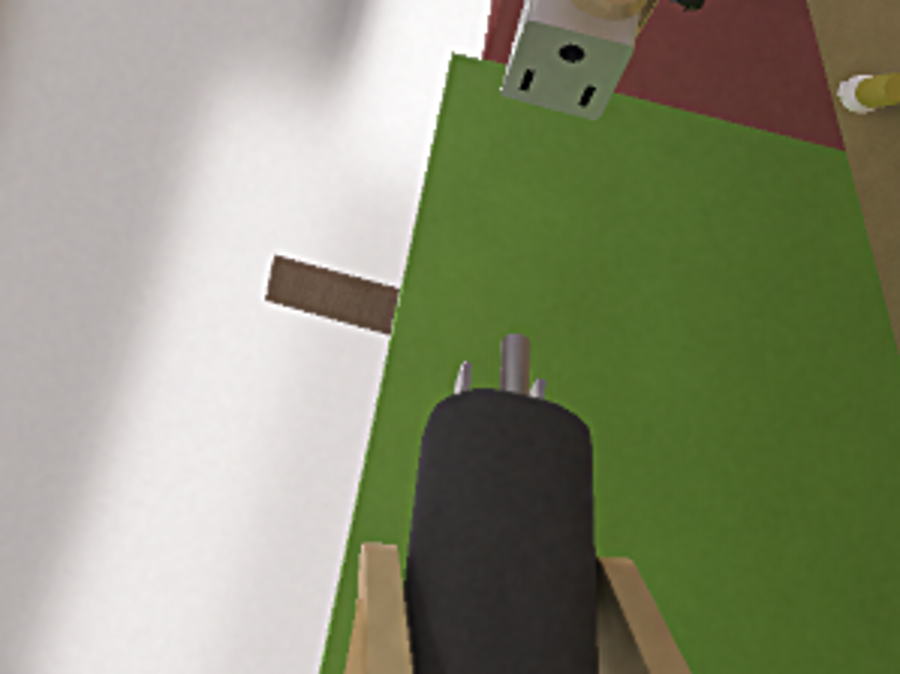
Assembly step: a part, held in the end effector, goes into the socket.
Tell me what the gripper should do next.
Tilt the part's tail end 7° left and 14° away from the camera, pivoting on its tip. Move the part 1.3 mm left and 1.0 mm toward the camera. Then push it straight in.
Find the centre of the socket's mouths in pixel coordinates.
(563, 72)
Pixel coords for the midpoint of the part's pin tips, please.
(507, 362)
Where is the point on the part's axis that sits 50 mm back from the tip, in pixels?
(492, 656)
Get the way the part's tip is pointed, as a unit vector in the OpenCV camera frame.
[0.20, -0.67, 0.71]
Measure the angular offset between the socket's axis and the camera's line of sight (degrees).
47°
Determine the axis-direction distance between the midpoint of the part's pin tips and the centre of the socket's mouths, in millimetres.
66.2 mm
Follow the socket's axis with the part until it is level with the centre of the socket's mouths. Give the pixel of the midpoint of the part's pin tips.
(569, 76)
